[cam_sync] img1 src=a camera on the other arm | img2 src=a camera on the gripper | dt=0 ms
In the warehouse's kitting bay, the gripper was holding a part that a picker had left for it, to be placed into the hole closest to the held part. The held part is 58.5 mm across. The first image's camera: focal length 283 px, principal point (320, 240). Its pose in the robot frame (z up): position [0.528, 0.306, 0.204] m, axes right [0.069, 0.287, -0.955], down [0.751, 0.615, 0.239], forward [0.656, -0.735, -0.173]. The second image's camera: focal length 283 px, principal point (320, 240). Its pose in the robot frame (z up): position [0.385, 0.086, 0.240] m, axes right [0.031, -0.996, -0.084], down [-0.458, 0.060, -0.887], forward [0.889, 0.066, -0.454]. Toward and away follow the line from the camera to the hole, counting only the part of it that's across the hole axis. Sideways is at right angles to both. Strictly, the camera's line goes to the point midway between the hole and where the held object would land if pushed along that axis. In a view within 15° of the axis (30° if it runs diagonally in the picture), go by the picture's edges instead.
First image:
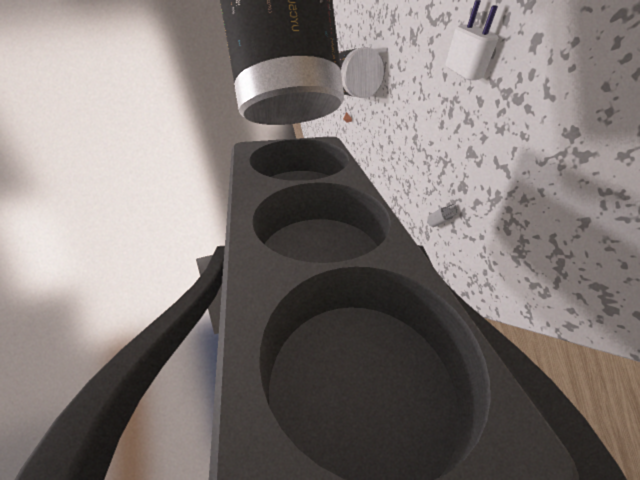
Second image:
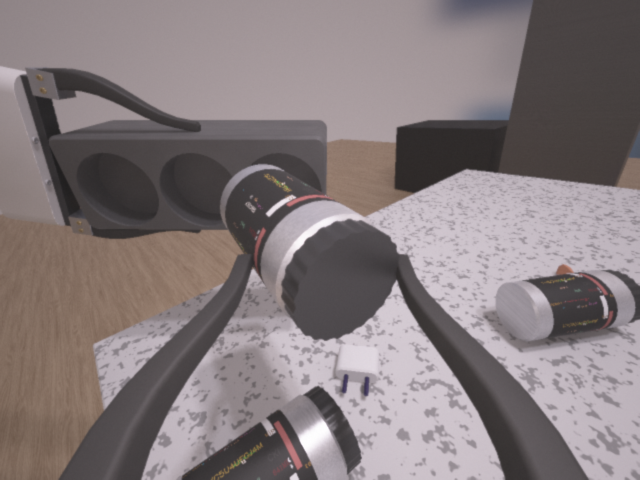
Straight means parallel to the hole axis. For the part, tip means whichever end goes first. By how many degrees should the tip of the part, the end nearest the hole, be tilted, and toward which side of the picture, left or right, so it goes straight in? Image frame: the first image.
6.2° to the left
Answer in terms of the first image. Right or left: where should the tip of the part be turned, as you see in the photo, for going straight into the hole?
left
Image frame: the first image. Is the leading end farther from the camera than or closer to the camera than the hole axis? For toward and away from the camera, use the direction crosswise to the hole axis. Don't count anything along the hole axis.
closer
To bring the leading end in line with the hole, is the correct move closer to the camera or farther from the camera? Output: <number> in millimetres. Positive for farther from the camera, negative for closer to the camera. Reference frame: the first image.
11
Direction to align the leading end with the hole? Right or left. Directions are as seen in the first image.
right
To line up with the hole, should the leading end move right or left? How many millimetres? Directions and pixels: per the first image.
3 mm right
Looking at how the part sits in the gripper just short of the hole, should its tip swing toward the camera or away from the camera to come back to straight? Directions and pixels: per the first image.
Its tip should swing 31.5° away from the camera.
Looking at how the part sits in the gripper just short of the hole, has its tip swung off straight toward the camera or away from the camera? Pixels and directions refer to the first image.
Its tip has swung 31.5° toward the camera.
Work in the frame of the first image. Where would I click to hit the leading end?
(292, 111)
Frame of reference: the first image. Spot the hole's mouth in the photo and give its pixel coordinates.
(299, 157)
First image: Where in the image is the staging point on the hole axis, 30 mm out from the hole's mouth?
(297, 109)
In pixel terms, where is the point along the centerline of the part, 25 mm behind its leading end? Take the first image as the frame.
(285, 63)
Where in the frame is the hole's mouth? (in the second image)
(282, 192)
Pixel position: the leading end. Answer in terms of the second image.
(261, 204)
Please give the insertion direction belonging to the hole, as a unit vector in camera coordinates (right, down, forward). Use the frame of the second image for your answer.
[0.02, -0.53, 0.85]
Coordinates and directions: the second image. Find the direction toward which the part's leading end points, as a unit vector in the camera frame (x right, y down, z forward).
[-0.51, -0.42, 0.75]
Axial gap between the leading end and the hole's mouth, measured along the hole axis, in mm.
32 mm
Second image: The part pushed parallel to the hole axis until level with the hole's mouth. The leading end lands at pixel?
(268, 187)
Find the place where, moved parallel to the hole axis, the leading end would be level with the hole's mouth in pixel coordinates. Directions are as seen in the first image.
(295, 164)
